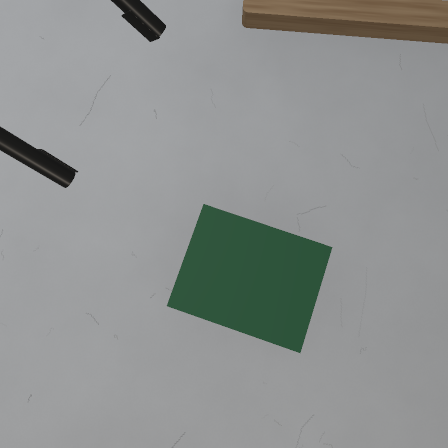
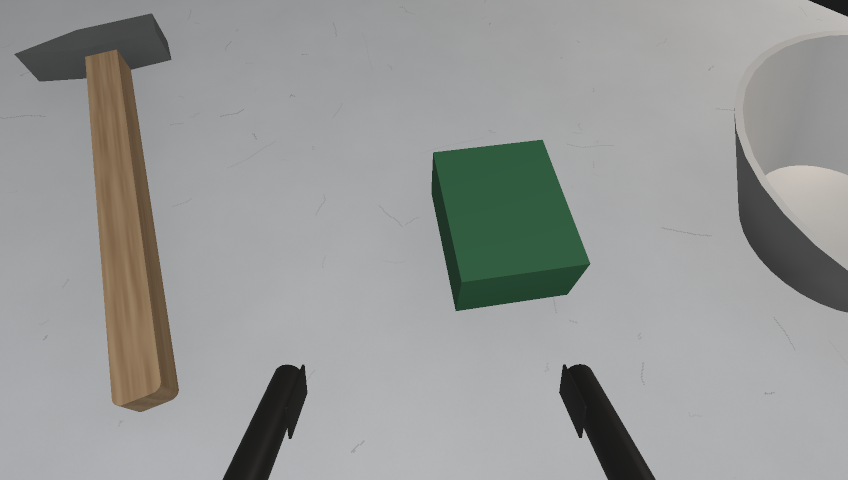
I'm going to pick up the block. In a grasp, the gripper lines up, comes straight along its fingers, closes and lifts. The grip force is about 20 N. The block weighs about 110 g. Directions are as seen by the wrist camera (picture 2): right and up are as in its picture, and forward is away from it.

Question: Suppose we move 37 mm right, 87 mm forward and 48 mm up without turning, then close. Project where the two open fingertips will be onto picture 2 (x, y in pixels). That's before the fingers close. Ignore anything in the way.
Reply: (436, 213) and (581, 214)

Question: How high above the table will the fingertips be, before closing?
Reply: 25 mm

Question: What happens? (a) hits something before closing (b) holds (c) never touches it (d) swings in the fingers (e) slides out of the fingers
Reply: b

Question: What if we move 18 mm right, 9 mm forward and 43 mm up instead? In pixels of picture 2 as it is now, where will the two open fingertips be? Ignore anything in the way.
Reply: (377, 218) and (613, 218)

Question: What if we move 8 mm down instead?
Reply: (306, 408) and (560, 407)

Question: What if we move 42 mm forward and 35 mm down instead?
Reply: (337, 439) and (524, 438)

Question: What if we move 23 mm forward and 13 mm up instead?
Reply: (327, 315) and (539, 315)

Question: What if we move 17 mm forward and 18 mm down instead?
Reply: (321, 421) and (543, 420)

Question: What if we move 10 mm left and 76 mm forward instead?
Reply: (329, 324) and (484, 324)

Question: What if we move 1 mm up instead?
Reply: (306, 374) and (560, 373)

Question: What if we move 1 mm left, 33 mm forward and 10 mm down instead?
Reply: (329, 377) and (527, 376)
